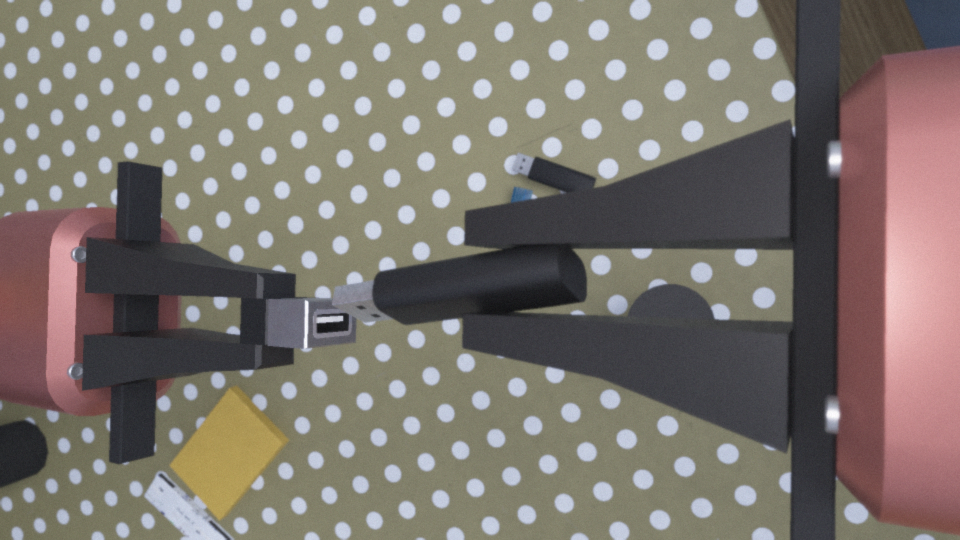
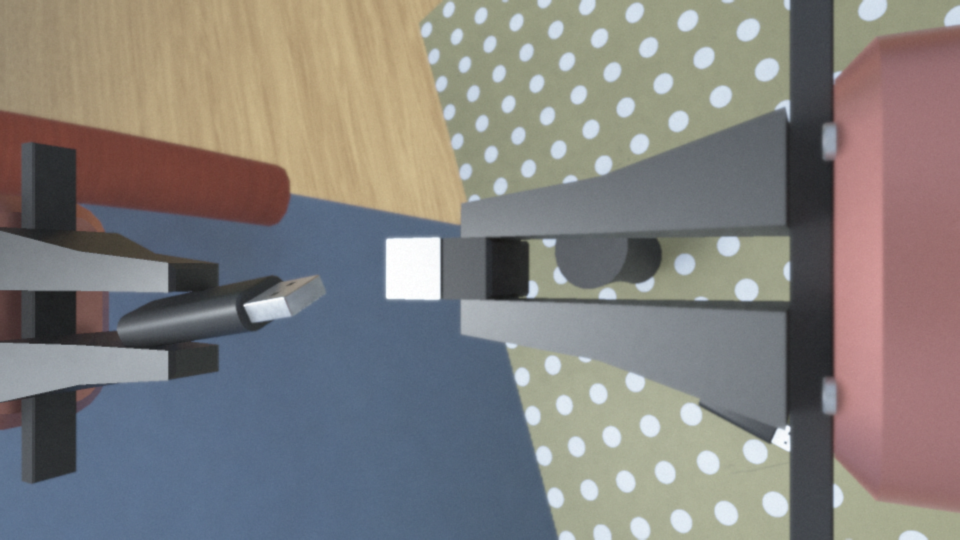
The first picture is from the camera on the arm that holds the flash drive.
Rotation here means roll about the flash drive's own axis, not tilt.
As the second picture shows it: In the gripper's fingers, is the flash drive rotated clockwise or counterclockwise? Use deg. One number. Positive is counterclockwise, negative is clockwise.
+22
